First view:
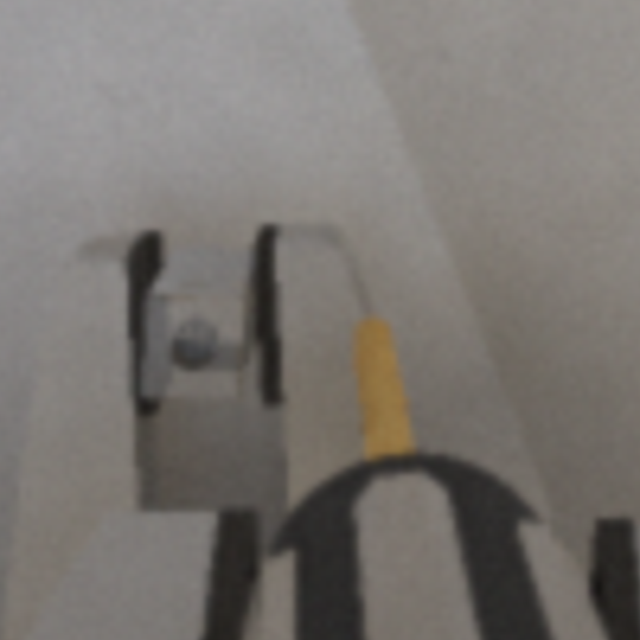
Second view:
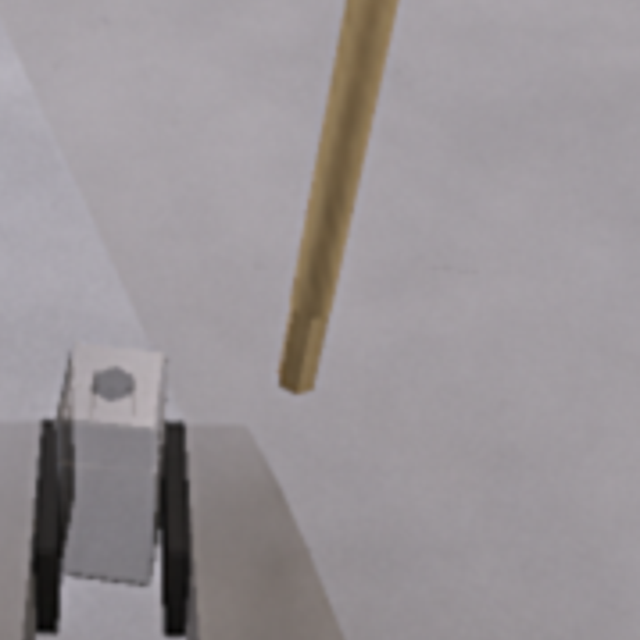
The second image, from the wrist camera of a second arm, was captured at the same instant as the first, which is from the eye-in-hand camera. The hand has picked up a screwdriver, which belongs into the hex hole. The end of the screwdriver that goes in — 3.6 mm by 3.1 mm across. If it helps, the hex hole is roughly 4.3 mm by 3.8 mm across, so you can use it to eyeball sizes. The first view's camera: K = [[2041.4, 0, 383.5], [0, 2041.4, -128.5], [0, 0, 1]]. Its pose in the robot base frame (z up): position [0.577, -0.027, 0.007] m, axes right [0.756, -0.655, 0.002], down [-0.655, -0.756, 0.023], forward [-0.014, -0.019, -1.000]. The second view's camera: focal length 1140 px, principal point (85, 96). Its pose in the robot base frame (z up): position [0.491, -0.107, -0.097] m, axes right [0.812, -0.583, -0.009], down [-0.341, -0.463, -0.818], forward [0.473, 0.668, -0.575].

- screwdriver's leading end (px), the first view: (372, 334)
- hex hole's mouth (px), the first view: (192, 350)
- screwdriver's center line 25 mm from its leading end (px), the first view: (384, 411)
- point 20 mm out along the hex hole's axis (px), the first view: (169, 410)
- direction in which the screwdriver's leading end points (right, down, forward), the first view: [-0.04, -0.02, 1.00]
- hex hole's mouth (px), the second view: (113, 384)
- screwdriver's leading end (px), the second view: (295, 381)
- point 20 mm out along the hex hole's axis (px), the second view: (114, 215)
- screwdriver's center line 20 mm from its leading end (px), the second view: (328, 214)
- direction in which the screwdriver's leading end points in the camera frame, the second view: [-0.03, 0.82, 0.57]
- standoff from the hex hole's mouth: 0.2 mm
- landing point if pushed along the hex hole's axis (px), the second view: (295, 383)
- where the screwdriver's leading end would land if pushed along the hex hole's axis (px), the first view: (372, 334)
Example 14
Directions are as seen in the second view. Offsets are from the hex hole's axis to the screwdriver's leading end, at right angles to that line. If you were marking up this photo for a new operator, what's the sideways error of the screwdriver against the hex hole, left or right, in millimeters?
Right, 16.3 mm
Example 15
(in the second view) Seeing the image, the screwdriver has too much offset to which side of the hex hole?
The right
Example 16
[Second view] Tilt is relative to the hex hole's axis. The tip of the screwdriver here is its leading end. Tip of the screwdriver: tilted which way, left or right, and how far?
2° to the left
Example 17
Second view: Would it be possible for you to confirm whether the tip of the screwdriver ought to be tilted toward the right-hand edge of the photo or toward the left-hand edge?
It ought to be tilted toward the right-hand edge.
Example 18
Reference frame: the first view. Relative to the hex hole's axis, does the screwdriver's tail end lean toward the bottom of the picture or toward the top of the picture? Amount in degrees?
0°
